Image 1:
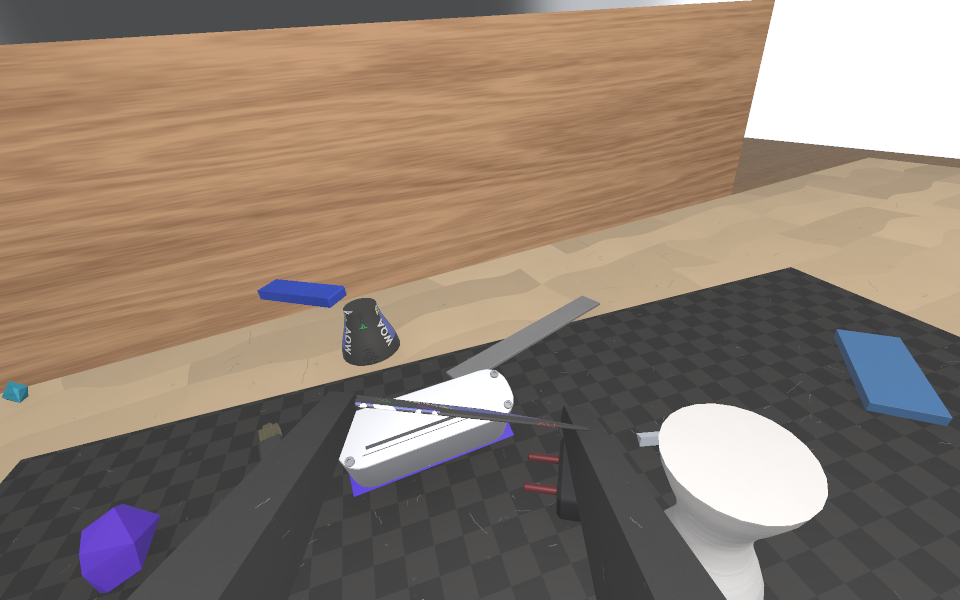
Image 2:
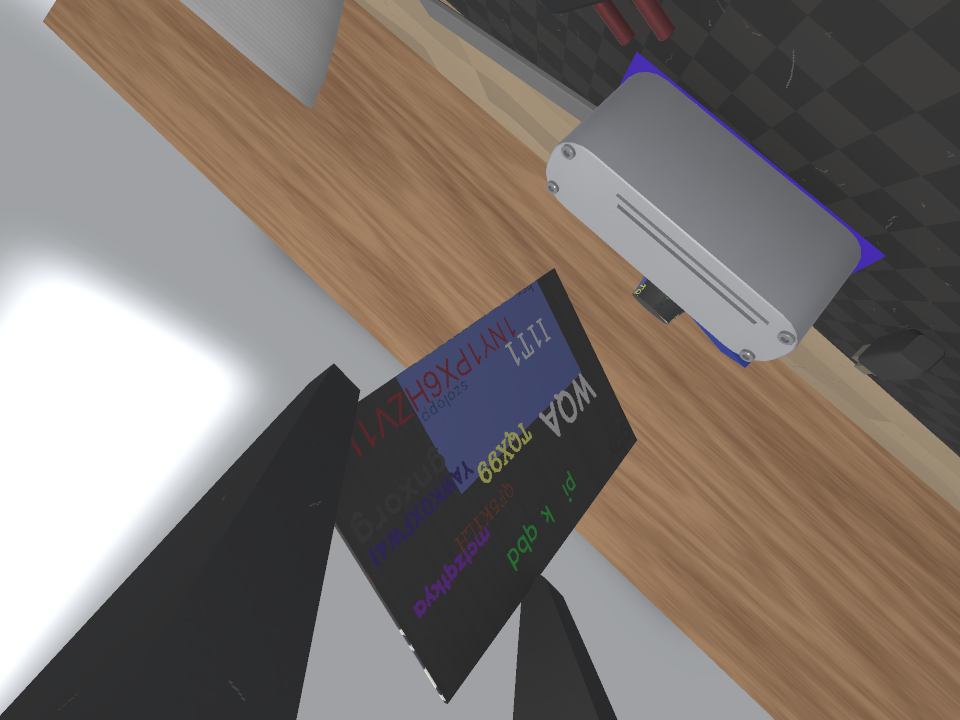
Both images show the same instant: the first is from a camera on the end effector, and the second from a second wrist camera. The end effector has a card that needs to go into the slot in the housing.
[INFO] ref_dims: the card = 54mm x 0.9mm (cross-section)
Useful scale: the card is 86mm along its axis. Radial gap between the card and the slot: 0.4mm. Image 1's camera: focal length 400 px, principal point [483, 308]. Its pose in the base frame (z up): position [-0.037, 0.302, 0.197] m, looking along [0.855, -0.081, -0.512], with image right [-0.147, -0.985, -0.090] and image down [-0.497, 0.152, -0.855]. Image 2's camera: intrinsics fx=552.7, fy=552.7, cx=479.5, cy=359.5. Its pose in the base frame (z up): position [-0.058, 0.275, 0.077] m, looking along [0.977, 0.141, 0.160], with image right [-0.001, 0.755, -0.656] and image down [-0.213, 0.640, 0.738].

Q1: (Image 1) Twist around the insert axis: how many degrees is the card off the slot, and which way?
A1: 24°, clockwise
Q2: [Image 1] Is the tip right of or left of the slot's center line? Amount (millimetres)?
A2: Right, 2.8 mm
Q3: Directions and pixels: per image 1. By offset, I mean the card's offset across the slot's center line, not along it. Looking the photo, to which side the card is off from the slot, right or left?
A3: Right
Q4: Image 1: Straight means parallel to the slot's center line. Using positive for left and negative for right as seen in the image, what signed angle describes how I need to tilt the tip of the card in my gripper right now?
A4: -8°
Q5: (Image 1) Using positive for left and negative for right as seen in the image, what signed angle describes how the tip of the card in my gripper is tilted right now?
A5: 8°
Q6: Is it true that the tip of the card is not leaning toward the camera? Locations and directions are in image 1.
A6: Yes
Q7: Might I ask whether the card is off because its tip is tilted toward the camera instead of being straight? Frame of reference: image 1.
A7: No
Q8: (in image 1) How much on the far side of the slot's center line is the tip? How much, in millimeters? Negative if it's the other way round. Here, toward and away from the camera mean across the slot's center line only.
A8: -5.1
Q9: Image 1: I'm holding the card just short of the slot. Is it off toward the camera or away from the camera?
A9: It's off toward the camera.
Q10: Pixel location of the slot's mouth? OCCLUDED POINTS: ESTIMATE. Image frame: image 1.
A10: [418, 429]
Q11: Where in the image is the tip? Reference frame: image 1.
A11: [421, 403]
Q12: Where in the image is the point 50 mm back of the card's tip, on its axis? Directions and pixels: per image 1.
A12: [446, 409]
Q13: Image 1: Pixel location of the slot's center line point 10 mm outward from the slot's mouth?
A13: [417, 422]
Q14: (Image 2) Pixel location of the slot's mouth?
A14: [685, 263]
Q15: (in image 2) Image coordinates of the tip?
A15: [596, 357]
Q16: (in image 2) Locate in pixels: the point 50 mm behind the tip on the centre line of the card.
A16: [492, 461]
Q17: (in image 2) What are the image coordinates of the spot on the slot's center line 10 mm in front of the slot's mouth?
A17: [666, 285]
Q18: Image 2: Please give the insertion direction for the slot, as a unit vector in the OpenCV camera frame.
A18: [0.67, -0.69, 0.27]
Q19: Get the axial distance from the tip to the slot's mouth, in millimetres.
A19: 45.1 mm
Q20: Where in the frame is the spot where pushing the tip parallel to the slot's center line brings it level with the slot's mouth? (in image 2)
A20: [689, 251]
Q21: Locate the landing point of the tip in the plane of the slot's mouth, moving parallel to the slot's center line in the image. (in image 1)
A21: [425, 437]
